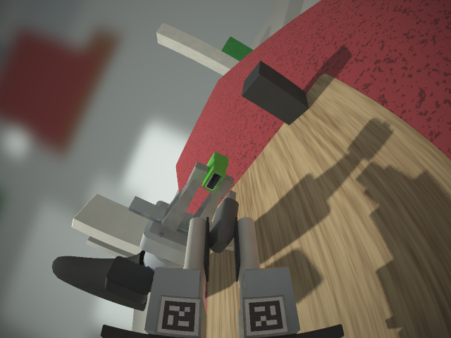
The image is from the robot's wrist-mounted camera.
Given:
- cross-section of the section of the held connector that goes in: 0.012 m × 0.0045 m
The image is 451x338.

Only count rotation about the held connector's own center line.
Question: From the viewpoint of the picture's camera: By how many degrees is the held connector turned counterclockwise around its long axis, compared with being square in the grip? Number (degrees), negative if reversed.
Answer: -28.1

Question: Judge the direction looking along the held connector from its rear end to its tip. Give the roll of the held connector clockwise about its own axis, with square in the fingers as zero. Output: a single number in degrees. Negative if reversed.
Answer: 28.1

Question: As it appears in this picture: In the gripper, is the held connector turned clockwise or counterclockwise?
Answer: Clockwise
